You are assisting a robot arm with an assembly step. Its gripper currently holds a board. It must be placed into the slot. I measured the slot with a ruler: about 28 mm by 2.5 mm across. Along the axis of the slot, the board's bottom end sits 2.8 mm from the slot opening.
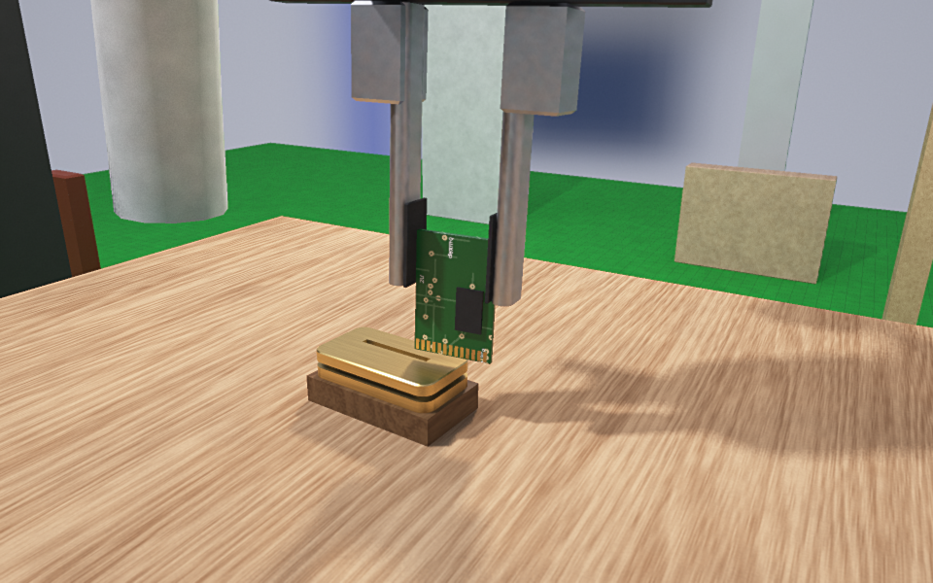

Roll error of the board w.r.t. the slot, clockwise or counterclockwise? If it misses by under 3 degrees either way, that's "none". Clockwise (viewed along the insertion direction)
counterclockwise

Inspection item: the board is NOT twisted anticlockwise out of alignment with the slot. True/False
False

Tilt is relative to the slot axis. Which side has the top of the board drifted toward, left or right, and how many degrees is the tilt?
Right, 2°

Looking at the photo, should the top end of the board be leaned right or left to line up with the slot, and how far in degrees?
Left, 2°

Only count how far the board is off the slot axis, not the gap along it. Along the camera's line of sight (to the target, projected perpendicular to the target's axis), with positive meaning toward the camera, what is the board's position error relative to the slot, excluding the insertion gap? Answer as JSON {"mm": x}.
{"mm": 11.4}

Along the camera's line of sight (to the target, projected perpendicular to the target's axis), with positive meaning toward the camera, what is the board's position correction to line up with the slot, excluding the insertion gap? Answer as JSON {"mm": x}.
{"mm": -11.4}

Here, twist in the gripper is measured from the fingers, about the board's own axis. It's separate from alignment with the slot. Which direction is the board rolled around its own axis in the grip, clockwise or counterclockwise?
counterclockwise

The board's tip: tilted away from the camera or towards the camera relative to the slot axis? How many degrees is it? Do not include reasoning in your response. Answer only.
towards, 2 degrees

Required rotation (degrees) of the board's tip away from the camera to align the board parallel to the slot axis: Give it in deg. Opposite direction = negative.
2

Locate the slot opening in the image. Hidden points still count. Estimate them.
(395, 349)

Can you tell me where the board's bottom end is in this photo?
(452, 355)

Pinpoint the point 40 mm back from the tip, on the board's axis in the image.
(457, 237)

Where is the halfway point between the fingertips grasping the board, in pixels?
(453, 290)

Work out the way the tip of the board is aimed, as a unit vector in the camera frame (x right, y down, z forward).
[-0.04, 0.95, 0.31]

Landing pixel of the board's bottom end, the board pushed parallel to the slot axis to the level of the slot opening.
(452, 363)

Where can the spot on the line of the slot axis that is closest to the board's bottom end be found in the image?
(395, 342)
